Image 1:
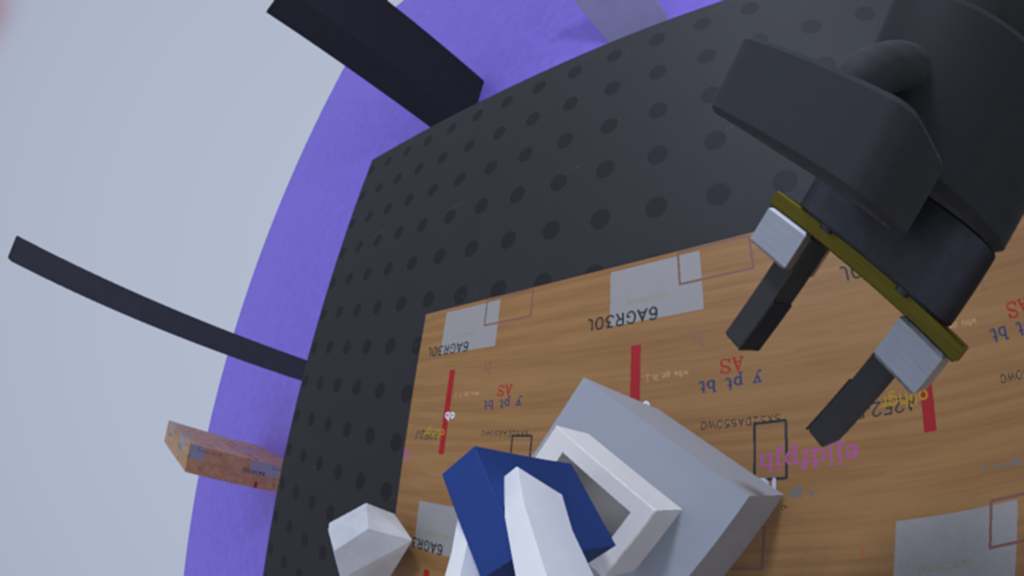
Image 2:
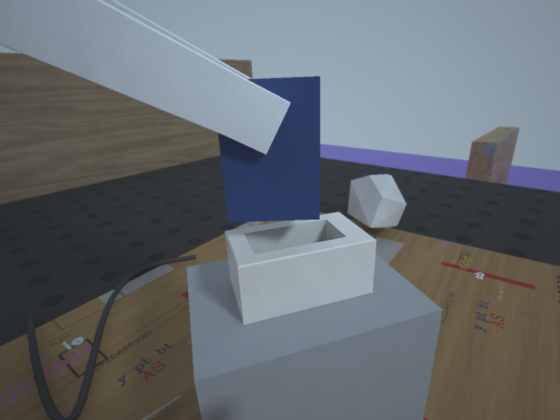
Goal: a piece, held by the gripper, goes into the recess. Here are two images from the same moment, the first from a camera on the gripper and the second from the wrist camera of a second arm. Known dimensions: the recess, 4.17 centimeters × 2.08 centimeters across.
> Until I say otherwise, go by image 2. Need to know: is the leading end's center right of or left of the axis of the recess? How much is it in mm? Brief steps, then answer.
Leading end at [274, 213], recess at [294, 235]
Gap along the axis ≈ 11.6 mm
Pushed straight in, it lands at [276, 237]
Its miss has a component of 18.1 px left
Scale that way ≈ 2.23 px/mm
Offset = 18.1 / 2.23 = 8.1 mm
Answer: left, 8.1 mm

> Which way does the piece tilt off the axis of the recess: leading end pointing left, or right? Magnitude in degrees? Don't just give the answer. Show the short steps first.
Leading end at [274, 213]
50 mm back along its center line: [268, 90]
If it were straight, that would be at [268, 90]
The difference has a component of 0.0 px left
At about 2.67 px/mm, that's 0.0 / 2.67 = 0.0 mm
Its back end leans asin(0.0 / 50) = 0° that way
Answer: 0 degrees

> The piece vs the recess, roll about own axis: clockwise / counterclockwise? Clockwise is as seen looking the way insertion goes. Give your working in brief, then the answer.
Across its leading end, its midline runs from [231, 214] to [318, 212]
Matched to the recess, that would run from [231, 220] to [314, 207]
So it's rolled about 18° clockwise
Answer: clockwise

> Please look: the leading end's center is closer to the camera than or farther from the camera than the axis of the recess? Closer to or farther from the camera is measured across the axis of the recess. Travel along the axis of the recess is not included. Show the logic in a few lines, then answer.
Image 2: leading end at [274, 213], recess at [294, 235]
Image 1: leading end at [577, 515], recess at [580, 500]
Let g be the gap along the axis, d the offset away from image 2's camera, and s the offset to the right in image 2
s ≈ -8.1 mm
In image 2 it looks 9.6 mm out along the axis: 0.9 g + 0.44 d + 0.01 s = 9.6
In image 1 it looks 5.6 mm across the axis (down is positive): 0.6 d - 0.8 s = 5.6
Solving: g = 11.5 mm, d = -1.5 mm
Answer: closer
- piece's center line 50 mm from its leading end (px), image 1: [486, 512]
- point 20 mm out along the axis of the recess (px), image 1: [552, 499]
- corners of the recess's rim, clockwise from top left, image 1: [562, 452], [630, 512], [600, 552], [536, 489]
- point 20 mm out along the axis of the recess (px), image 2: [292, 193]
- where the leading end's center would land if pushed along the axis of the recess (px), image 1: [592, 514]

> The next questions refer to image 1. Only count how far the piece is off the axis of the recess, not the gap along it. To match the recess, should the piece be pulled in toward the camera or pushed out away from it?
Pushed out

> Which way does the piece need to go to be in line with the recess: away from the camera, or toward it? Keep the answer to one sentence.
It needs to go away from the camera.
